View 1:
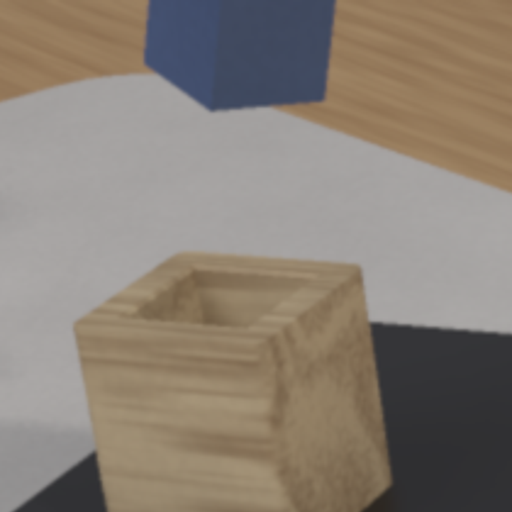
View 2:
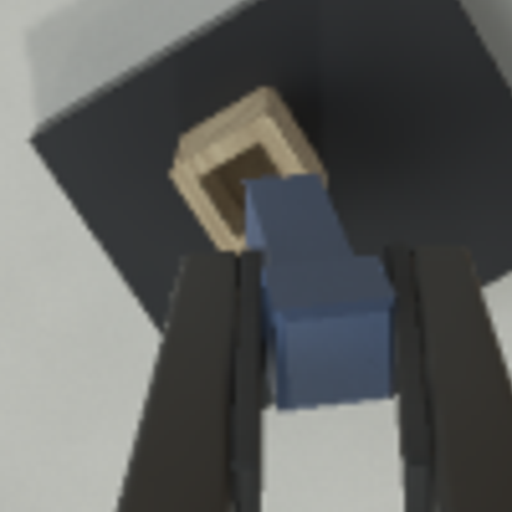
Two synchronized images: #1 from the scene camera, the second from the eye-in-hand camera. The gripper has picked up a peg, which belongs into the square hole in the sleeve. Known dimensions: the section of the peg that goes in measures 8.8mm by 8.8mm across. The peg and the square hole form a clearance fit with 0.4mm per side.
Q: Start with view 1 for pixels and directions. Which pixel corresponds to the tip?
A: (234, 82)
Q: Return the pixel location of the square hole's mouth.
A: (219, 295)
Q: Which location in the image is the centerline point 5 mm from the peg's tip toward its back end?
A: (241, 11)
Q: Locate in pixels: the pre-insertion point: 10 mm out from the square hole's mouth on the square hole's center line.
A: (195, 154)
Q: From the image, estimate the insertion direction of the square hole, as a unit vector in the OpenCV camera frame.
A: [0.06, 0.88, 0.47]
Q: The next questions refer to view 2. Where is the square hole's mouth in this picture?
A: (248, 190)
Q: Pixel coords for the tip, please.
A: (282, 209)
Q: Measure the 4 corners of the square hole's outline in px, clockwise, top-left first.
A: (197, 178), (260, 141), (299, 202), (236, 238)
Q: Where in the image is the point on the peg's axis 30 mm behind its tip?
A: (330, 341)
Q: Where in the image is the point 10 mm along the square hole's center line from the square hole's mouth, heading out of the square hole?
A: (245, 214)
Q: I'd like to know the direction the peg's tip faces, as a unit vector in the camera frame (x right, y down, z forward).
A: [-0.18, -0.45, 0.87]
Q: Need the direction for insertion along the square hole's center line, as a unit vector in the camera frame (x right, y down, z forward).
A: [0.00, -0.30, 0.95]
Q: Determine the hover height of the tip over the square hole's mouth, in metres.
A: 0.0135 m
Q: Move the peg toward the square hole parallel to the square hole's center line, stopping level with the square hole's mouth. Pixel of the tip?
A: (283, 176)
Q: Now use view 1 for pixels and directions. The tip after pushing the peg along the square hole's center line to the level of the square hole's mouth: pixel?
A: (263, 271)
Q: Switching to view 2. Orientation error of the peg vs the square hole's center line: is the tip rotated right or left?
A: left
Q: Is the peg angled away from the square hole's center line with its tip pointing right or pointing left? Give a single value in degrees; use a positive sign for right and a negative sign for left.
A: -11.2
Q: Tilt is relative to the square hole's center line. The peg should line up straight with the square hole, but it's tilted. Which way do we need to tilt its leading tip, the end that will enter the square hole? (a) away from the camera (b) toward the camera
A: a
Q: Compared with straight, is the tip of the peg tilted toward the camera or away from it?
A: The tip is tilted 8.7° toward the camera.
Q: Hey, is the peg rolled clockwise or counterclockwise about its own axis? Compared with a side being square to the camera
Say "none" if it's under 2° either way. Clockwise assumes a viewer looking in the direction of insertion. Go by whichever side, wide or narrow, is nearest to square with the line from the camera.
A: clockwise
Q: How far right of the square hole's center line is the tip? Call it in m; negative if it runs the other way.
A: 0.0043
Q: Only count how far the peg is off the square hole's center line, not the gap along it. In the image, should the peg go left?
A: Yes
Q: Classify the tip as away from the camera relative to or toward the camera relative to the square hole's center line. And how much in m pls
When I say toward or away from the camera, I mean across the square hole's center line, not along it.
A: toward, 0.0022 m
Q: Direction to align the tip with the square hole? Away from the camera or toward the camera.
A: away
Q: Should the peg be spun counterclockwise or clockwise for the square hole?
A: Counterclockwise
